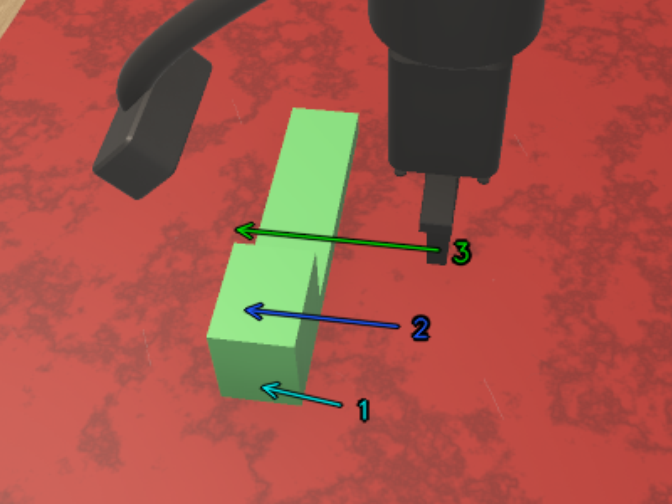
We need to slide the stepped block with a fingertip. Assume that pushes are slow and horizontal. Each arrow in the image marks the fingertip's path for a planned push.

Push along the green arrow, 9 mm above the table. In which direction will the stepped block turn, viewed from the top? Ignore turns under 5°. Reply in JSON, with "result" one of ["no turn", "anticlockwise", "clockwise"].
{"result": "anticlockwise"}
